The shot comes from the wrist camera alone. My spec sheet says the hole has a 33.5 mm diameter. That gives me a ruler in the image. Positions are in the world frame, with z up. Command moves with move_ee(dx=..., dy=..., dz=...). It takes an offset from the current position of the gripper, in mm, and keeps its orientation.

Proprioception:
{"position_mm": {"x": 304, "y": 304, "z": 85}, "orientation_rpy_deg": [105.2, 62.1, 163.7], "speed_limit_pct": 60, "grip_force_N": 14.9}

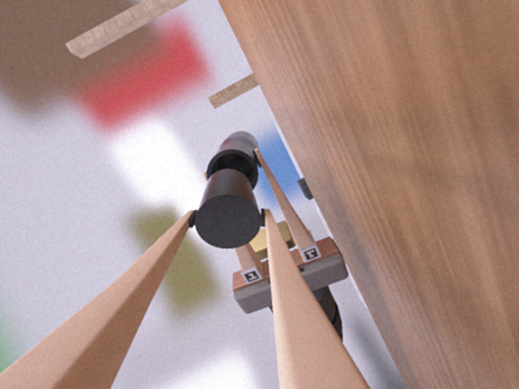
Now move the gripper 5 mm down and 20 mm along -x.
move_ee(dx=-20, dy=0, dz=-5)
